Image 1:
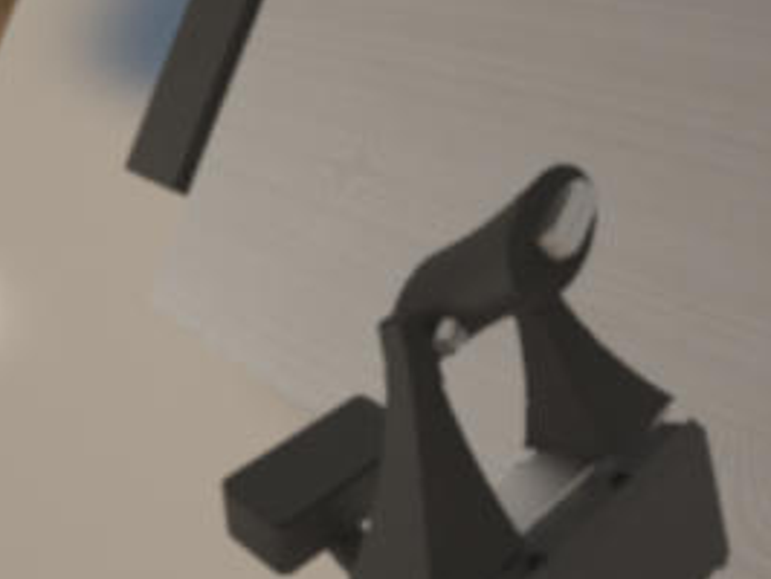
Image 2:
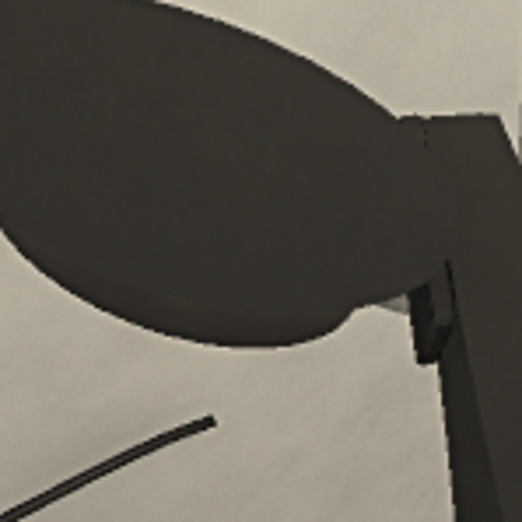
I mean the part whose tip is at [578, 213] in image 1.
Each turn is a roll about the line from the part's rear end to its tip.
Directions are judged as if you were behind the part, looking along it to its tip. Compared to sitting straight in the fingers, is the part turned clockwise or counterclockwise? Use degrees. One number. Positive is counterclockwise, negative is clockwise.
-22
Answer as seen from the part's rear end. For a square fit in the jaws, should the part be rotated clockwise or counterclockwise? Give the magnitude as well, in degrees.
Counterclockwise, 22°
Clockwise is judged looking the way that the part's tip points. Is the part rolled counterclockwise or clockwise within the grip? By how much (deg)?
Clockwise, 22°
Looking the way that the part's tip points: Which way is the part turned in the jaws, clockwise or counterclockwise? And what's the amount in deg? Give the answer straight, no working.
Clockwise, 22°
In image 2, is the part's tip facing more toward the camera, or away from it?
Away
